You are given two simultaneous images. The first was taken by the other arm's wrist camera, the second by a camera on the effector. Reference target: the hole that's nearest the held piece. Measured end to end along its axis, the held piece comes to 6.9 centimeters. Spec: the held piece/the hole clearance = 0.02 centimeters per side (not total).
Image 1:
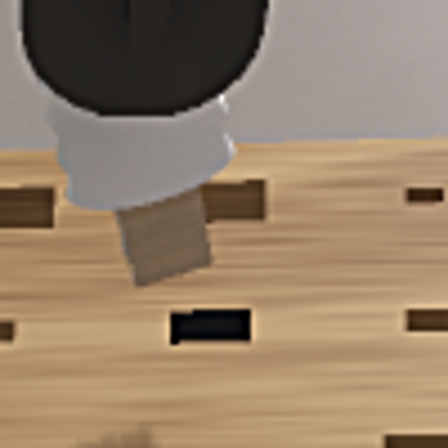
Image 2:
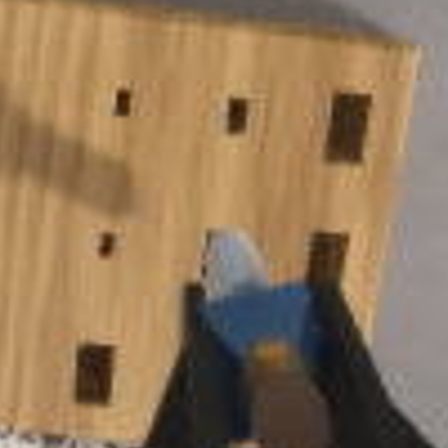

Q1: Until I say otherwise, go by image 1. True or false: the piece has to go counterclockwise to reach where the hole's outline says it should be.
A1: False.
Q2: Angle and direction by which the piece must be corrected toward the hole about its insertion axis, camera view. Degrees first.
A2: 19° clockwise
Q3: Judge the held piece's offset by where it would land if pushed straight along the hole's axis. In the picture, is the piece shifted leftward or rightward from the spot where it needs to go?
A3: It's shifted leftward.
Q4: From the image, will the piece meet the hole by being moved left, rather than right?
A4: No
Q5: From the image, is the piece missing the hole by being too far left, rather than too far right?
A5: Yes
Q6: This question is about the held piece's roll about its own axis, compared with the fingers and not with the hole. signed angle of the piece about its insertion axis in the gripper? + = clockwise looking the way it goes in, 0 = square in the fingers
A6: -12°
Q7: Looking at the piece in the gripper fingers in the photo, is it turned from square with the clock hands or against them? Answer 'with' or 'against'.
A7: against
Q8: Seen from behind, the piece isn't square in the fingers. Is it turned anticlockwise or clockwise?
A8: anticlockwise
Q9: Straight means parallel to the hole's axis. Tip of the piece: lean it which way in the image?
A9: Left
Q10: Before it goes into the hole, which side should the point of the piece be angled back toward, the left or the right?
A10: It should be angled back toward the left.
